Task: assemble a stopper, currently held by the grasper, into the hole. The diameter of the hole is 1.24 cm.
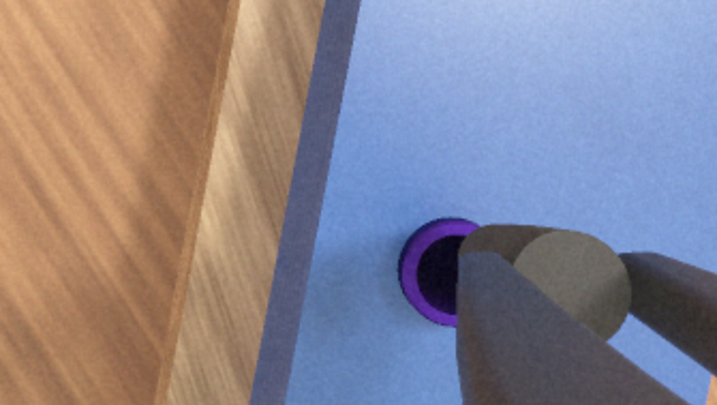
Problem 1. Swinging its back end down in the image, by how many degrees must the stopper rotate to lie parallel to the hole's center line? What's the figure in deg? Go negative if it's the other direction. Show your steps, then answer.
Tip at (495, 261)
20 mm back along its center line: (550, 282)
If it were straight, that would be at (564, 305)
The difference has a component of 21.9 px up in the image
At about 8.71 px/mm, that's 21.9 / 8.71 = 2.5 mm
Its back end leans asin(2.5 / 20) = 7° that way, so its tip points down in the image
Answer: 7

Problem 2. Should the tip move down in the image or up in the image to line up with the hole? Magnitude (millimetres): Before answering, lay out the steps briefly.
Tip at (495, 261), hole at (456, 274)
Gap along the axis ≈ 12.5 mm
Pushed straight in, it lands at (463, 241)
Its miss has a component of 33.1 px up in the image
Scale that way ≈ 6.54 px/mm
Offset = 33.1 / 6.54 = 5.1 mm
Answer: 5.1 mm down

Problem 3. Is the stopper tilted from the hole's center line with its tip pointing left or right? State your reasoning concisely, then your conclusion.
Tip at (495, 261)
20 mm back along its center line: (550, 282)
If it were straight, that would be at (564, 305)
The difference has a component of 13.1 px left
At about 8.74 px/mm, that's 13.1 / 8.74 = 1.5 mm
Its back end leans asin(1.5 / 20) = 4° that way, so its tip points right
Answer: right
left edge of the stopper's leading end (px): (457, 261)
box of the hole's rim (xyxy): [416, 234, 497, 315]
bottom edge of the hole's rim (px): (456, 315)
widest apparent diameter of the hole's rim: 81 px
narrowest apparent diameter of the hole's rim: 80 px
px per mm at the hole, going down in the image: 6.5
